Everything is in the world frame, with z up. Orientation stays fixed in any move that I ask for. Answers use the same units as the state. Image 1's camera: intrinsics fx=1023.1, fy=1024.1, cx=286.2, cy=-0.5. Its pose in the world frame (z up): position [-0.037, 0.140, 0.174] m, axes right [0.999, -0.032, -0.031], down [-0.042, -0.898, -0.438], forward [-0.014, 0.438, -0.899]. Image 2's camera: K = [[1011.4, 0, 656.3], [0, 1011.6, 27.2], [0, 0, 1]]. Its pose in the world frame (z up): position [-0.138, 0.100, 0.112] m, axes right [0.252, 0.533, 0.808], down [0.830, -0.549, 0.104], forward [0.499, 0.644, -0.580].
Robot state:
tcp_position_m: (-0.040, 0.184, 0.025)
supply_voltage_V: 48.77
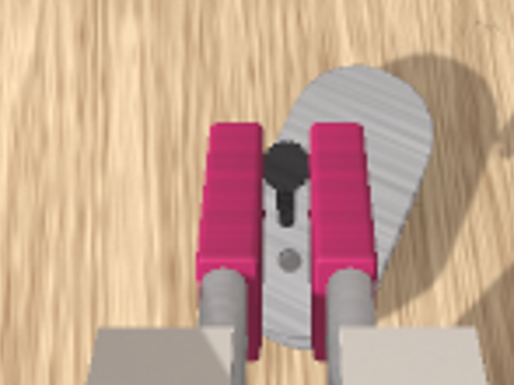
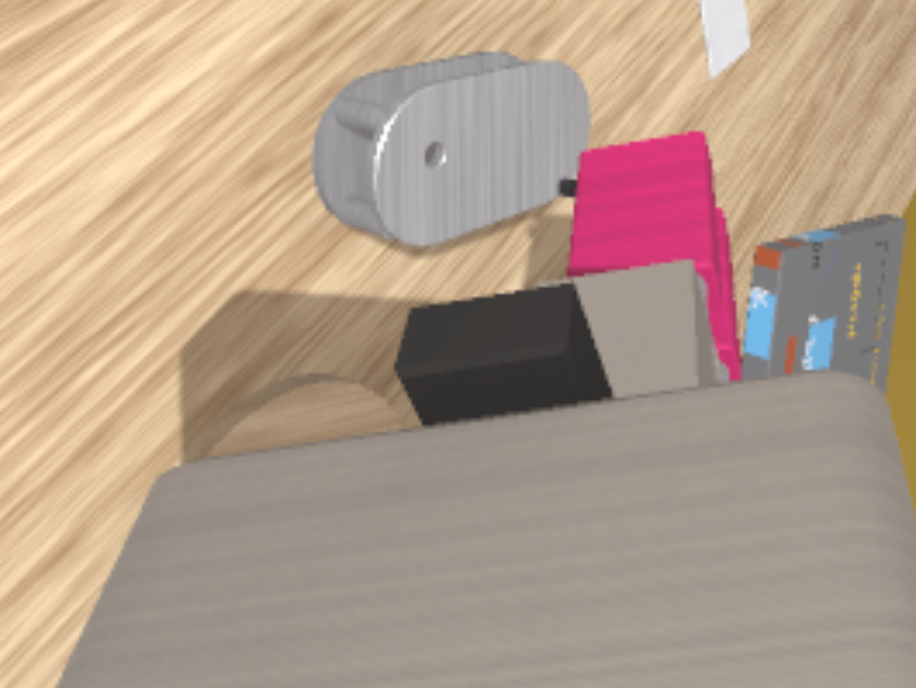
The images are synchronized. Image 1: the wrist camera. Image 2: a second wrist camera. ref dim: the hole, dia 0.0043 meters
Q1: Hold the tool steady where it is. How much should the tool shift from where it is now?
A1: (0.000, 0.000, 0.000)
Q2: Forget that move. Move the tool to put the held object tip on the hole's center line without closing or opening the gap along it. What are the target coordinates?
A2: (-0.040, 0.184, 0.025)
